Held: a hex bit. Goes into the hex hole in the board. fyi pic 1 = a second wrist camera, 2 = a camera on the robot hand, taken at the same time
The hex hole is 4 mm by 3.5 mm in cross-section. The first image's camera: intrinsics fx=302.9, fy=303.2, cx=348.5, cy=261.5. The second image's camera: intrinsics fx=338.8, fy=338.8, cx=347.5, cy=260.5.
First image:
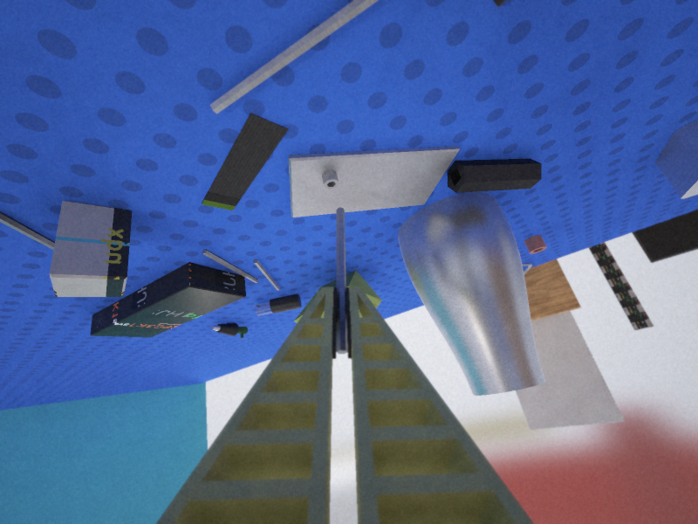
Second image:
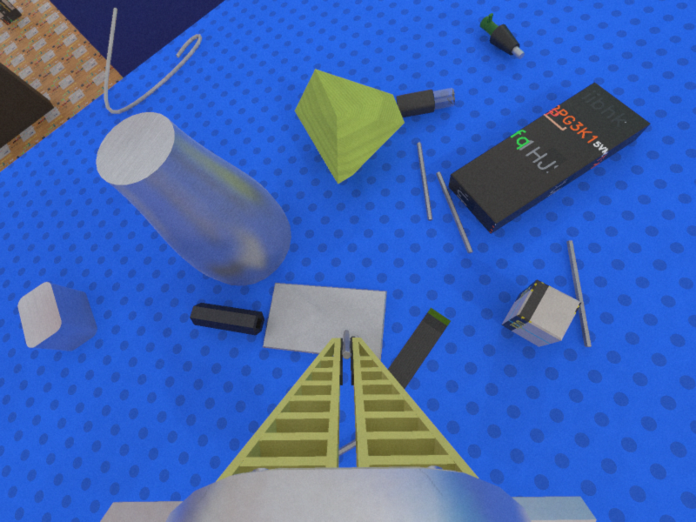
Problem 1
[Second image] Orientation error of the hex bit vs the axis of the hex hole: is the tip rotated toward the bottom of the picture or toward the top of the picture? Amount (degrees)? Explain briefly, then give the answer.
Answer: Tip at [346, 332]
50 mm back along its center line: [346, 348]
If it were straight, that would be at [325, 317]
The difference has a component of 30.6 px toward the bottom of the picture
At about 2.29 px/mm, that's 30.6 / 2.29 = 13.4 mm
Its rear end leans asin(13.4 / 50) = 16° that way, so its tip points toward the top of the picture
=> Up, 16°

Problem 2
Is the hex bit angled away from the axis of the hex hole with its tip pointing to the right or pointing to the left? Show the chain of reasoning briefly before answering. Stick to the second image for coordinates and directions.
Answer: Tip at [346, 332]
50 mm back along its center line: [346, 348]
If it were straight, that would be at [325, 317]
The difference has a component of 19.8 px to the right
At about 2.21 px/mm, that's 19.8 / 2.21 = 9.0 mm
Its rear end leans asin(9.0 / 50) = 10° that way, so its tip points to the left
=> Left

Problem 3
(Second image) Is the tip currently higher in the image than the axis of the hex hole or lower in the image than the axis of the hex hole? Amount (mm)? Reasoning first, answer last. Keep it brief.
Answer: Tip at [346, 332], hex hole at [352, 339]
Gap along the axis ≈ 12.2 mm
Pushed straight in, it lands at [350, 335]
Its miss has a component of 4.0 px toward the top of the picture
Scale that way ≈ 1.65 px/mm
Offset = 4.0 / 1.65 = 2.4 mm
=> Higher, 2.4 mm

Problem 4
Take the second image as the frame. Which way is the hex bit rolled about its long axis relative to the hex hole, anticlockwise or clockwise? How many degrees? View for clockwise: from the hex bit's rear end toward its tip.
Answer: Can't tell exactly from this view: somewhere between 37° clockwise and 3° anticlockwise. A closer look or another angle would help.
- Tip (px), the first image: [340, 209]
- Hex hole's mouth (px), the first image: [331, 184]
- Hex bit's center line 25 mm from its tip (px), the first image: [340, 254]
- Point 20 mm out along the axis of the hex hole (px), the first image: [340, 223]
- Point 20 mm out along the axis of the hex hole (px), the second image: [346, 334]
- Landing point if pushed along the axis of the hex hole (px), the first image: [335, 187]

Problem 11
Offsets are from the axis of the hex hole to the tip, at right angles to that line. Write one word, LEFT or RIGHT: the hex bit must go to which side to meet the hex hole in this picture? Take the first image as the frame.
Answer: LEFT

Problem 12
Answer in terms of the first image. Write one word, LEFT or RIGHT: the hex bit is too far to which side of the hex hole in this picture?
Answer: RIGHT

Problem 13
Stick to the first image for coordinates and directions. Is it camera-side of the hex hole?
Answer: No.

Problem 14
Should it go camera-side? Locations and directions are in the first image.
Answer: Yes.
